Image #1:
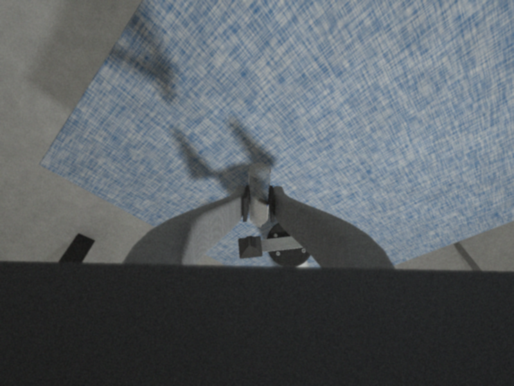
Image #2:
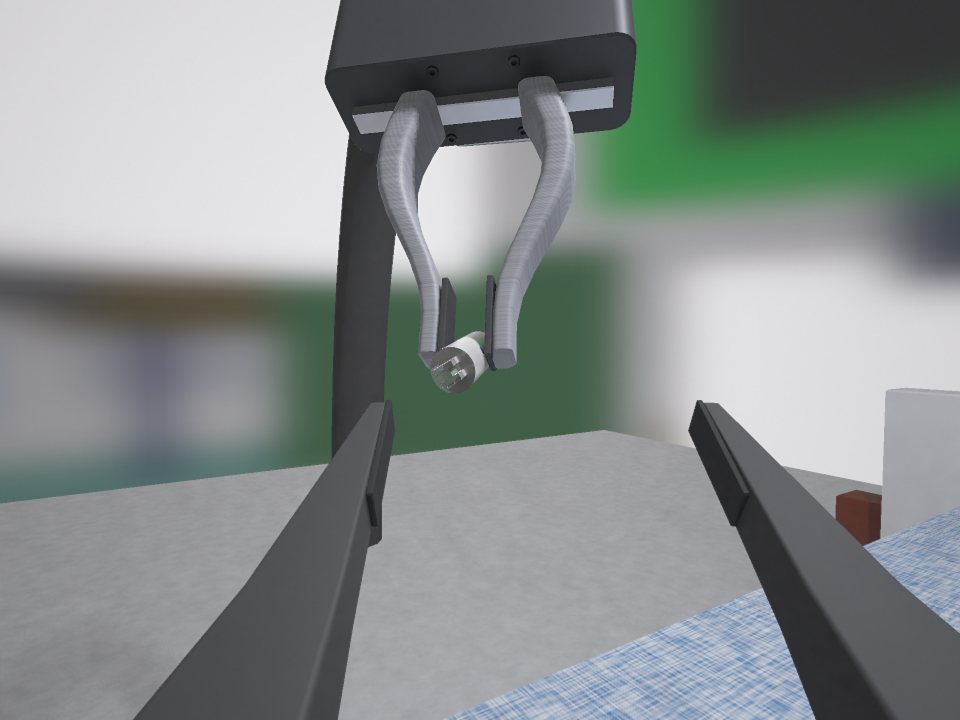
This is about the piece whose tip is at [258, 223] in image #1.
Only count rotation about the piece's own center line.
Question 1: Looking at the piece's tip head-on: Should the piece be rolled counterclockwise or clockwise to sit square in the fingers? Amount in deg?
Clockwise, 28.0°
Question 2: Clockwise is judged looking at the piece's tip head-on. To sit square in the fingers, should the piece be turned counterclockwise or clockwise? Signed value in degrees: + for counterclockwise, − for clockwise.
-28.0
